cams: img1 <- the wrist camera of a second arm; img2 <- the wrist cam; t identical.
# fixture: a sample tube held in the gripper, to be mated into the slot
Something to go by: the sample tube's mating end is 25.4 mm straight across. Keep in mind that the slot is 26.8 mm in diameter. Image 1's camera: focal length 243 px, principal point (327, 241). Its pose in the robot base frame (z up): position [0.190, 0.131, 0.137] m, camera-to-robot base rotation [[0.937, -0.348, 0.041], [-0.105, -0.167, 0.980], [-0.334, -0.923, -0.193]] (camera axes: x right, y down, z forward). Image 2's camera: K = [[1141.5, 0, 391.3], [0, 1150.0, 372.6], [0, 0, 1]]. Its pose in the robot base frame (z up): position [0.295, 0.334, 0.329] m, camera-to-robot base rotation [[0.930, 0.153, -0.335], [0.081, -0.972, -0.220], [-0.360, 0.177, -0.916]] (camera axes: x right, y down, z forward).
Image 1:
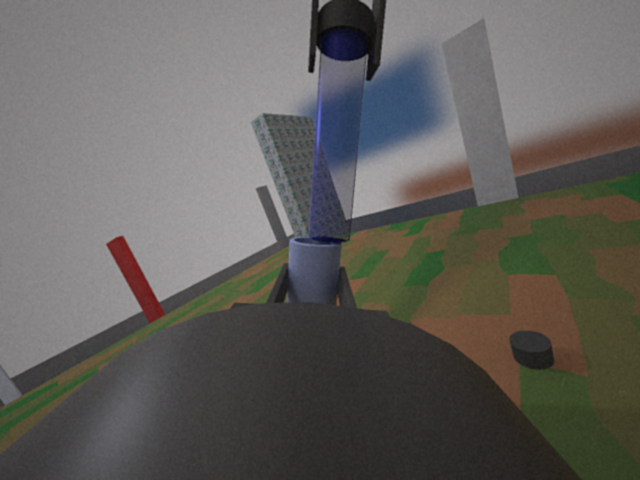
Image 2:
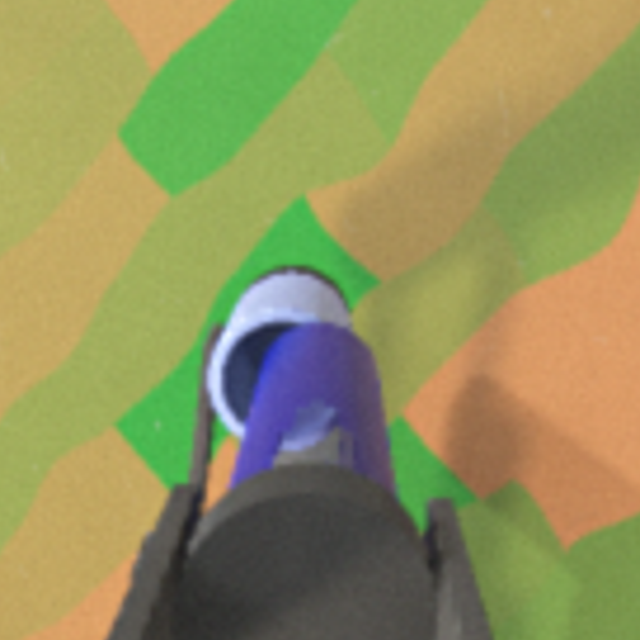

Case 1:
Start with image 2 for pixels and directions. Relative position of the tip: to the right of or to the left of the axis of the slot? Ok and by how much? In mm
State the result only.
8 mm right
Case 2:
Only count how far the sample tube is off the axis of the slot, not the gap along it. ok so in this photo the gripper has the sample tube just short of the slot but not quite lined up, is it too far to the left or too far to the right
too far to the right
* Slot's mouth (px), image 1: (316, 240)
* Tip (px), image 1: (329, 239)
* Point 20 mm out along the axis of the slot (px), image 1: (318, 207)
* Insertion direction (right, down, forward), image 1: [-0.07, 0.98, 0.16]
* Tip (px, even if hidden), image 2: (320, 379)
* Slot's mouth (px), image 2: (282, 381)
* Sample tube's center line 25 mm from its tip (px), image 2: (318, 409)
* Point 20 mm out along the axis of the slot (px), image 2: (277, 404)
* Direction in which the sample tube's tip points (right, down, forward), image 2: [-0.05, -0.23, 0.97]
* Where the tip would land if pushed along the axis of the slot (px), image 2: (320, 377)
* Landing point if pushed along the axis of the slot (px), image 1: (329, 241)
